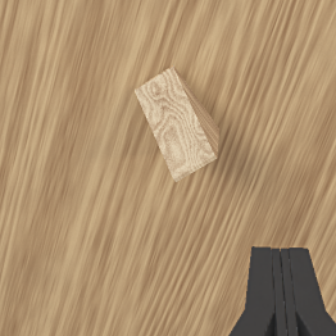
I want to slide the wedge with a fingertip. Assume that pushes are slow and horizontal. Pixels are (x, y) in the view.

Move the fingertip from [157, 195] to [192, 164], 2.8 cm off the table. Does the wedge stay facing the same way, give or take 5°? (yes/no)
no
